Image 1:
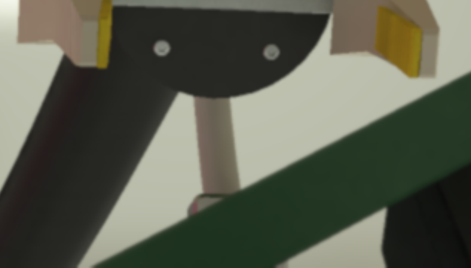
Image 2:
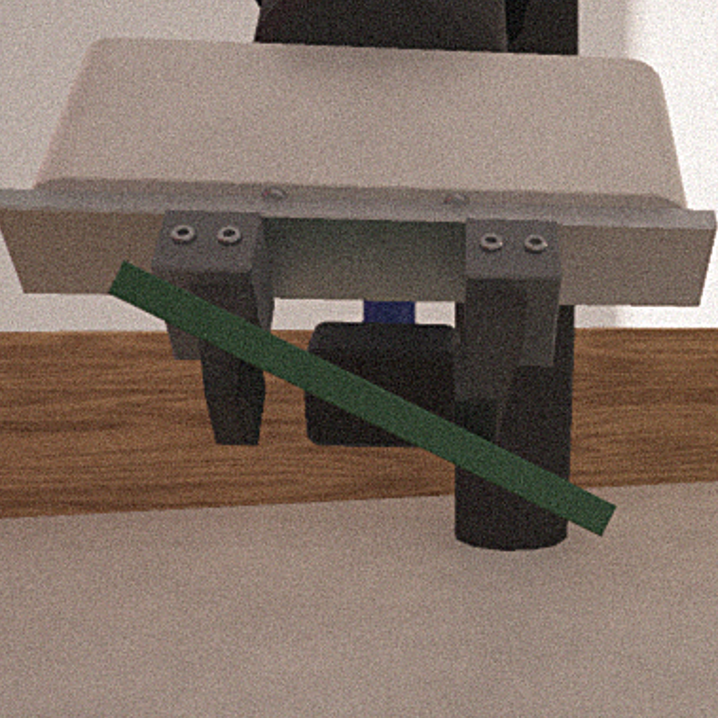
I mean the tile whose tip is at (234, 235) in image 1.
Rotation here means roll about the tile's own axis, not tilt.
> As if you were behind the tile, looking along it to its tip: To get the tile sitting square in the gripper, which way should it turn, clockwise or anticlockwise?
clockwise
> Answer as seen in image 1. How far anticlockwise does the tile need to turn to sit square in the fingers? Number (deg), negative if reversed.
-25.9
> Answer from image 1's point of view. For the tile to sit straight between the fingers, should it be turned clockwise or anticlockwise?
clockwise
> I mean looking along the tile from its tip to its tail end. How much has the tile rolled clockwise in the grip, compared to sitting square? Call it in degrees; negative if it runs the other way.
+25.9
